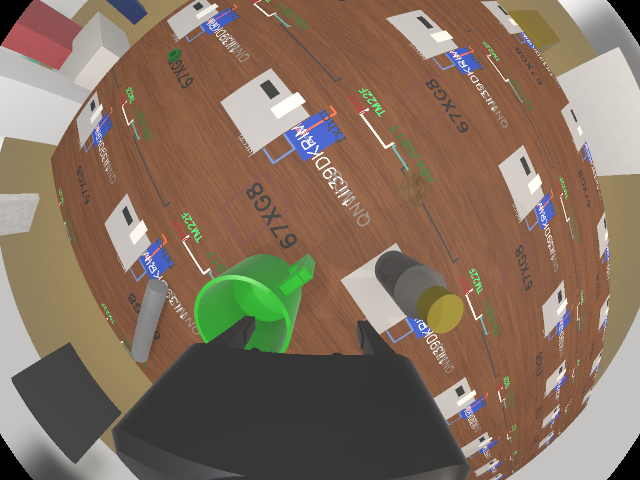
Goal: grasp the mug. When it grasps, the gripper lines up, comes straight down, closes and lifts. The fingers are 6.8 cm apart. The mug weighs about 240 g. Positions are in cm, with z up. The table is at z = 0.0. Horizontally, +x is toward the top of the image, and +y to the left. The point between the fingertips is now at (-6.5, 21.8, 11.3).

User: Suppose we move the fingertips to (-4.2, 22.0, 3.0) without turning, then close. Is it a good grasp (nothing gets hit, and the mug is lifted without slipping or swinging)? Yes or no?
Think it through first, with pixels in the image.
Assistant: Open fingertips: (274, 263) and (343, 265)
Their height above the table: 3.0 cm
Way in: a finger hits the mug at (258, 286).
Answer: No

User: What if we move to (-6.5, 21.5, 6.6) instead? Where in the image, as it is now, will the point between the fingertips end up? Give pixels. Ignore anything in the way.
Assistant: (312, 300)

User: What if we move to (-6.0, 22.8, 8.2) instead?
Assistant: (295, 301)
